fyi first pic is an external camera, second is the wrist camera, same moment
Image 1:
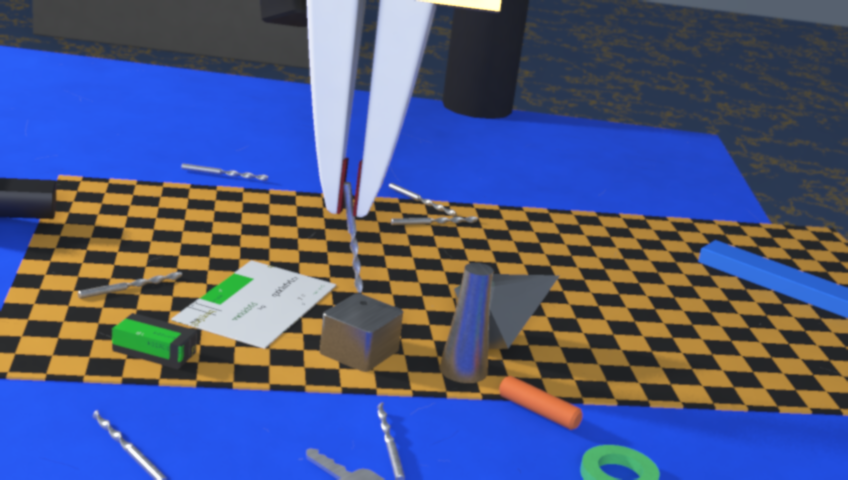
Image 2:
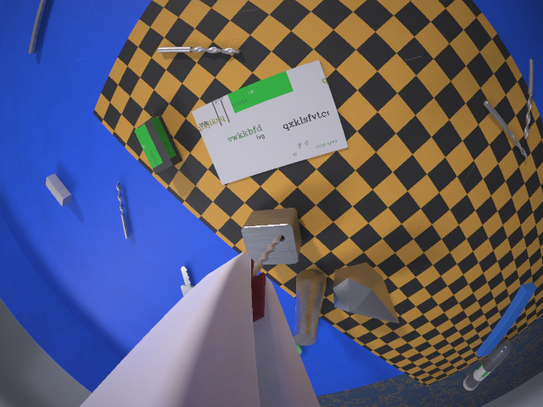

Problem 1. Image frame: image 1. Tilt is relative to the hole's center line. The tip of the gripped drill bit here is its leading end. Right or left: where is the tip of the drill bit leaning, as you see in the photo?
right

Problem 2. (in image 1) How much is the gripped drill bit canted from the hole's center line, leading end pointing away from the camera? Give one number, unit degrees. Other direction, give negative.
-1

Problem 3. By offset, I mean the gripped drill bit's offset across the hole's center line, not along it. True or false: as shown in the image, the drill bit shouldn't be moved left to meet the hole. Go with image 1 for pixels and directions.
True

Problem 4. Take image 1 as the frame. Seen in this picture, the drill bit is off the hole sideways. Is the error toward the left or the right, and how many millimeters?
Toward the left, 3 mm

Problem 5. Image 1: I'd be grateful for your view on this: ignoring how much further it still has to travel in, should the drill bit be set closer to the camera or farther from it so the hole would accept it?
closer

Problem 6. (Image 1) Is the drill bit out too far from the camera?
Yes
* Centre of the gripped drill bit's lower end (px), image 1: (359, 291)
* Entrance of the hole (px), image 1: (363, 303)
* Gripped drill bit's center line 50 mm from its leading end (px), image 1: (348, 199)
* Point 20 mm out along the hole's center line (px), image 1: (367, 267)
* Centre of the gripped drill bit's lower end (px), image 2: (279, 238)
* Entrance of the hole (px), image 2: (281, 238)
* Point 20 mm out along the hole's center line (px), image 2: (275, 258)
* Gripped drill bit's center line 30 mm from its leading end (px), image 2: (261, 261)
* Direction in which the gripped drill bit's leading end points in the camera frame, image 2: [0.31, -0.25, 0.92]
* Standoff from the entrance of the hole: 5 mm
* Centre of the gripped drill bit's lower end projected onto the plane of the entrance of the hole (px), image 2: (280, 233)
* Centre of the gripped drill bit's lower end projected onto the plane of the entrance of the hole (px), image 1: (358, 300)

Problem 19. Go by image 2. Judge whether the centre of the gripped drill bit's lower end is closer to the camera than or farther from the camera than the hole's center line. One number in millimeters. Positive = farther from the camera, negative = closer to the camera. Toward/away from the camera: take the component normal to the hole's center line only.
-4
